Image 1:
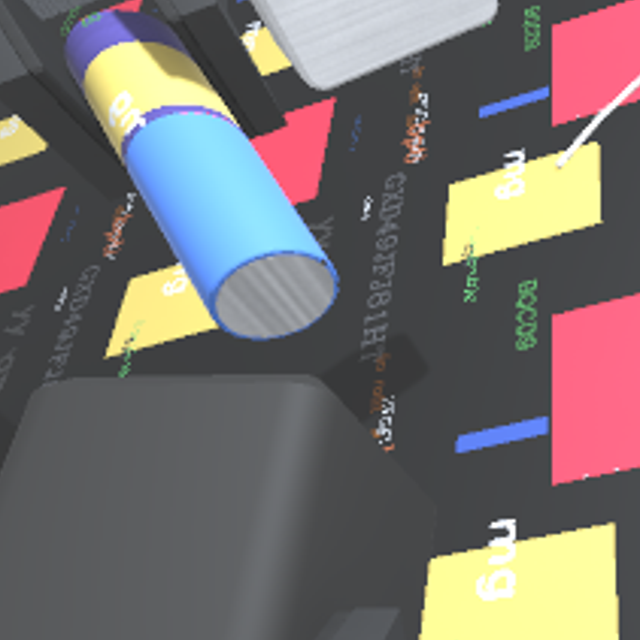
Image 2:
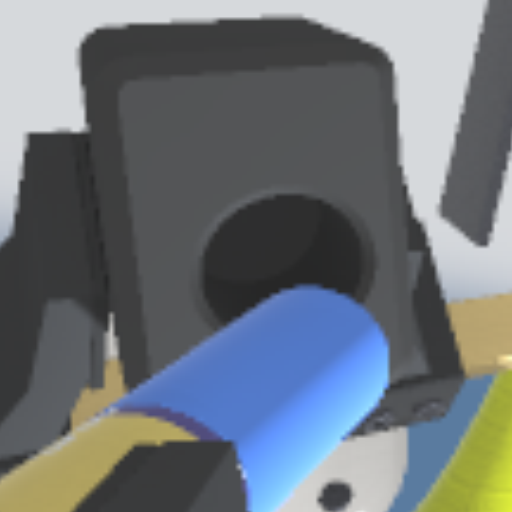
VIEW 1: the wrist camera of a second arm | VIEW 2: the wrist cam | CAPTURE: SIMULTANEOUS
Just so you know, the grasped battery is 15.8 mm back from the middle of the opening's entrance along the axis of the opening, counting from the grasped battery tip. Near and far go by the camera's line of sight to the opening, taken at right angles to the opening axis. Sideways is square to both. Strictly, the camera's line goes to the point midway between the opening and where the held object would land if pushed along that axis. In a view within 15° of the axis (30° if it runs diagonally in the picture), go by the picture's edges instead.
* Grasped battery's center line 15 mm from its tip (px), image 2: (235, 426)
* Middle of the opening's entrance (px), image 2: (286, 270)
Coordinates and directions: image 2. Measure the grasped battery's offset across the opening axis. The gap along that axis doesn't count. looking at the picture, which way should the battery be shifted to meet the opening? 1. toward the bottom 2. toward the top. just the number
2
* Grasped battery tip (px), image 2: (316, 357)
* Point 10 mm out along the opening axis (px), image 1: (289, 359)
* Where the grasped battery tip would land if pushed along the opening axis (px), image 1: (247, 417)
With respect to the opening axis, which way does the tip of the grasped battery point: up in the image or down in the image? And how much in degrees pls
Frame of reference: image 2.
0 degrees
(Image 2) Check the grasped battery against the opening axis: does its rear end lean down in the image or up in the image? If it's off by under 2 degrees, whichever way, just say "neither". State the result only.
neither
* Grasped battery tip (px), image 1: (278, 298)
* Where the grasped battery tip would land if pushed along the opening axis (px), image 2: (287, 311)
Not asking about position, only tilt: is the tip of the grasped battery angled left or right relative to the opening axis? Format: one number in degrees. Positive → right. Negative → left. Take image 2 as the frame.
35
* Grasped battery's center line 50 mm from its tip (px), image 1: (129, 58)
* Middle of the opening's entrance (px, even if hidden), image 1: (271, 434)
